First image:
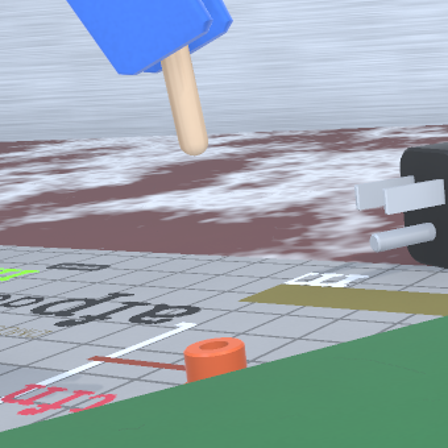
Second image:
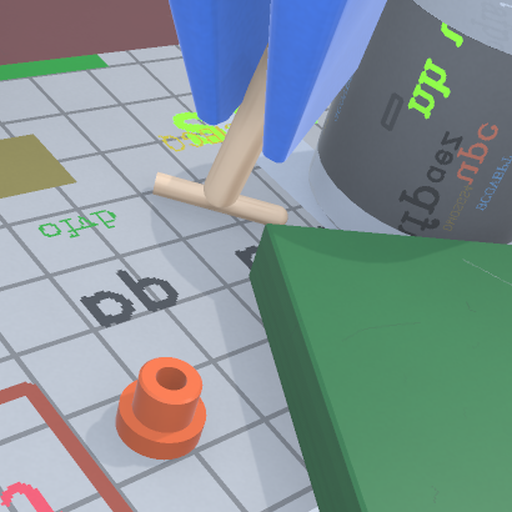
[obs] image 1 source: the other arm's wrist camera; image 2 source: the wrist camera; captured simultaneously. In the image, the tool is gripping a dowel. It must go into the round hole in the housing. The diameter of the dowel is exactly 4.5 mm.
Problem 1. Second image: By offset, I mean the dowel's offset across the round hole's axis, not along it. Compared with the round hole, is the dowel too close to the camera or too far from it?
Too far
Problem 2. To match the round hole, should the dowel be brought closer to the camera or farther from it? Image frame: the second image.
Closer
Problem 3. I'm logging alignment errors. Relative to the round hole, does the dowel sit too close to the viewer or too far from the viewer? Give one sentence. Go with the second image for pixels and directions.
It sits too far from the viewer.
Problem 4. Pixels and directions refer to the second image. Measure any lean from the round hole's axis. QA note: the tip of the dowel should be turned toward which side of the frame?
Right
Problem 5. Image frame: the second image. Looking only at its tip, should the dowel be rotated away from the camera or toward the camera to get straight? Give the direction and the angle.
Toward the camera, 5°
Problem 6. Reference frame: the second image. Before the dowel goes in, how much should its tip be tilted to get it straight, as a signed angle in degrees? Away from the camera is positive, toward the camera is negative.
-5°
